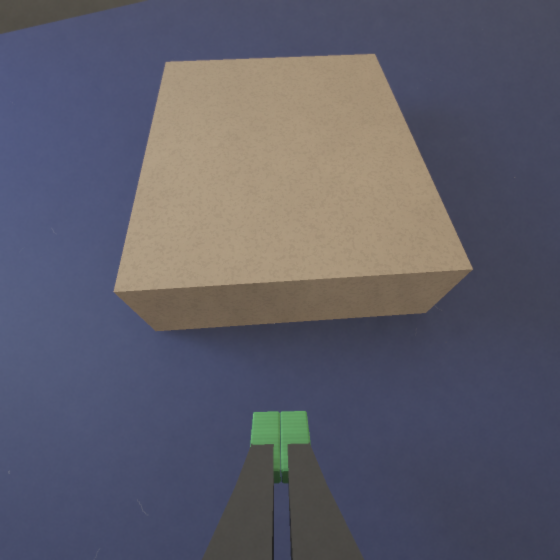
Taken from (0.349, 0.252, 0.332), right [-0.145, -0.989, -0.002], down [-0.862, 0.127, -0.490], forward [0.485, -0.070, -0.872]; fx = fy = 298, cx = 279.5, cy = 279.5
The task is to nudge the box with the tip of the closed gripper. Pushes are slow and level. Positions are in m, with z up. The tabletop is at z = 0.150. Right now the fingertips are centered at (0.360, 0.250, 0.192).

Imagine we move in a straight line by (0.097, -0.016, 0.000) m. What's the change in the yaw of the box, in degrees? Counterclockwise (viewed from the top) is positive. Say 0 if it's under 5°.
0

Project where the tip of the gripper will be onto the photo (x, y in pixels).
(282, 235)

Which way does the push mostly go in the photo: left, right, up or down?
up
